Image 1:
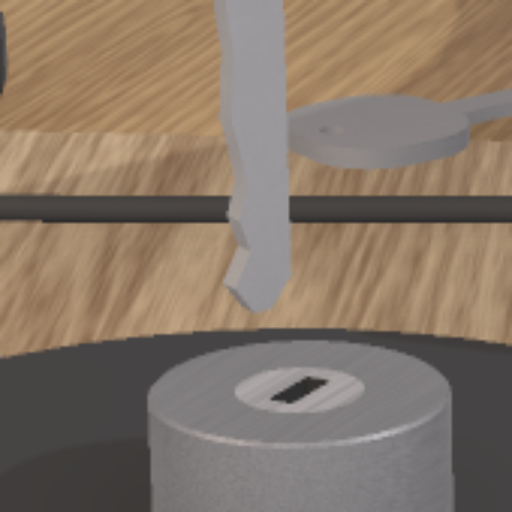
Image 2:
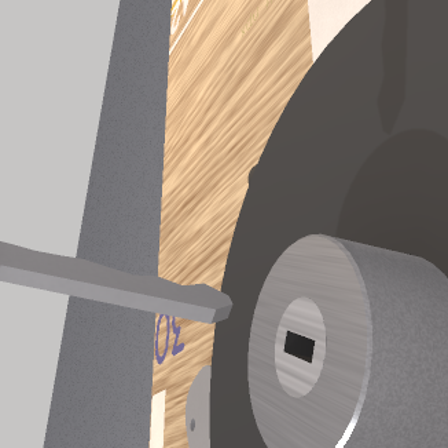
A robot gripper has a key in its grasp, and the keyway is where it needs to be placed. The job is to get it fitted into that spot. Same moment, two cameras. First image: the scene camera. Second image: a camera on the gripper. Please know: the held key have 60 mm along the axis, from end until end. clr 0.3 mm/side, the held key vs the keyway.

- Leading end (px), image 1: (256, 307)
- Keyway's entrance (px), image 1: (299, 390)
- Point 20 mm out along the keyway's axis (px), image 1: (294, 200)
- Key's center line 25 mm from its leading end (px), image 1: (249, 66)
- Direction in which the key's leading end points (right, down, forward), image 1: [-0.03, 0.92, 0.39]
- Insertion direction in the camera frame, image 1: [-0.02, 0.93, 0.37]
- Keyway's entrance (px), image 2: (299, 346)
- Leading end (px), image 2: (228, 306)
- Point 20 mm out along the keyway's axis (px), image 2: (154, 315)
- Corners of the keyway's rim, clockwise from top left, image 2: (287, 330), (315, 340), (311, 363), (283, 351)
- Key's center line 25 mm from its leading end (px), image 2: (48, 269)
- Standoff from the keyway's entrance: 9.2 mm
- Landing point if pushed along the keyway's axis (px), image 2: (291, 320)
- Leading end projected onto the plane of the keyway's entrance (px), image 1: (259, 394)
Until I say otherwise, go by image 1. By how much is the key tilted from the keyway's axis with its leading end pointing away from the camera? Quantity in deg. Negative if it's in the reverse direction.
1
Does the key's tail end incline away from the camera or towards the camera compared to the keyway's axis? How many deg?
Towards, 1°
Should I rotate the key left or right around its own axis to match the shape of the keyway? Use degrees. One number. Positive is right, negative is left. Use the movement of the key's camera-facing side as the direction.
25
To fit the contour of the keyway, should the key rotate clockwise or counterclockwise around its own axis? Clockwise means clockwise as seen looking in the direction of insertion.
Counterclockwise
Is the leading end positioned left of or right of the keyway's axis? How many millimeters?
Left, 4.0 mm
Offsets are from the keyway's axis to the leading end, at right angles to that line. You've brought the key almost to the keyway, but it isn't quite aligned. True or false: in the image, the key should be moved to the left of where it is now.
False
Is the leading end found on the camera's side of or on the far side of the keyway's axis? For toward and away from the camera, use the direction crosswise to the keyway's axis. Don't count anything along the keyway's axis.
Camera's side
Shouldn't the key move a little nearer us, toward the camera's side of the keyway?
No
